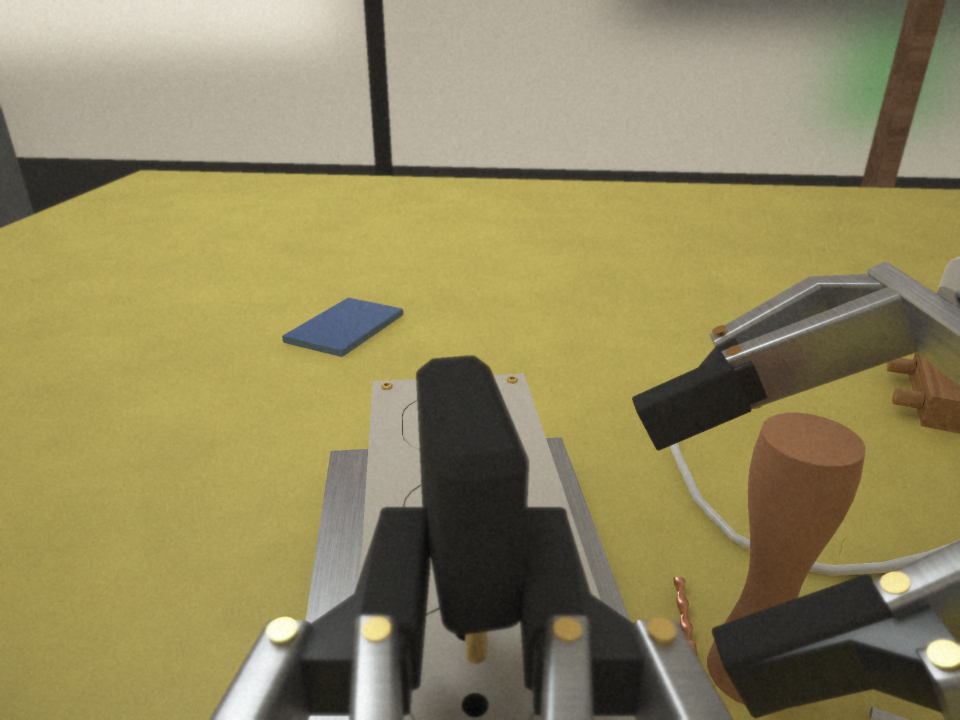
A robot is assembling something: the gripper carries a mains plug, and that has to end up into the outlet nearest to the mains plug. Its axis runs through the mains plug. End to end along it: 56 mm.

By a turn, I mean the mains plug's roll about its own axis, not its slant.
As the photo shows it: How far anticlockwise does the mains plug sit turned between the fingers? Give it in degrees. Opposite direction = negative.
10
